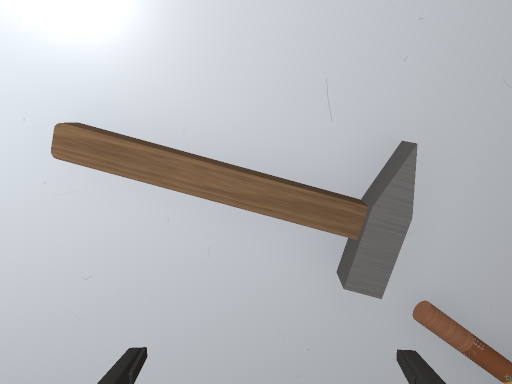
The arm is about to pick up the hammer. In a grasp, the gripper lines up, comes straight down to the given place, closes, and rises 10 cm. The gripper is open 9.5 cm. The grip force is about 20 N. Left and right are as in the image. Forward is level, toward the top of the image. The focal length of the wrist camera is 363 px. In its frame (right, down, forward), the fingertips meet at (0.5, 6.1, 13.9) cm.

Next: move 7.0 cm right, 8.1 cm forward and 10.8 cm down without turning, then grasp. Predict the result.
The fingers miss it, and close on air.

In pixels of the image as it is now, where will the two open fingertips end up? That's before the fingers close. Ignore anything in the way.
(306, 129) and (461, 127)
